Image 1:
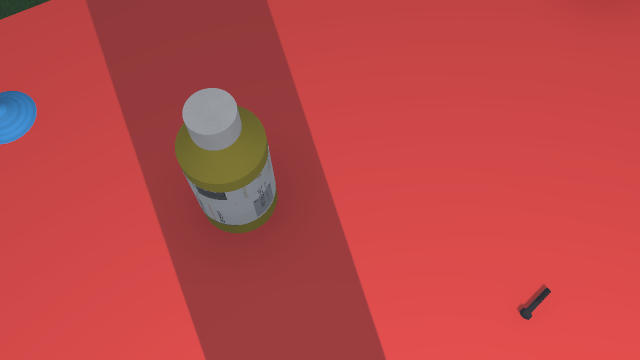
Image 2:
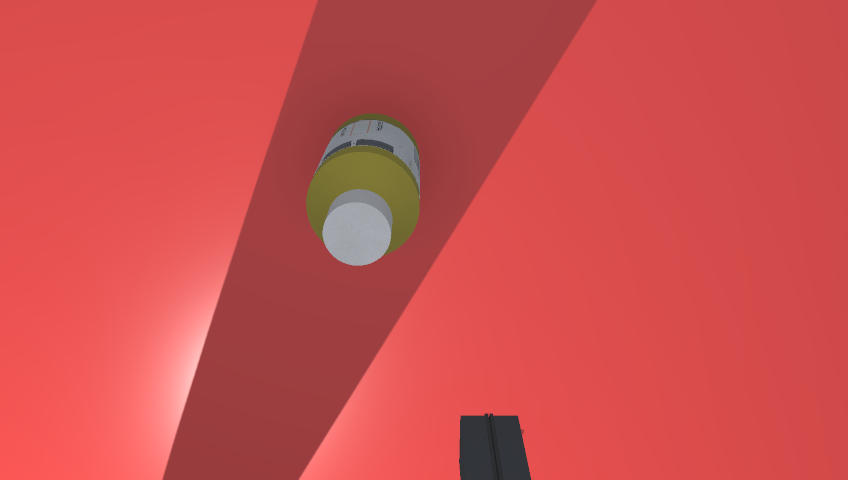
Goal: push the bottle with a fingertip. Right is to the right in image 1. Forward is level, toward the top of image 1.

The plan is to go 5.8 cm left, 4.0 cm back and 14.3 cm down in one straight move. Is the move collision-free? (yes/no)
yes
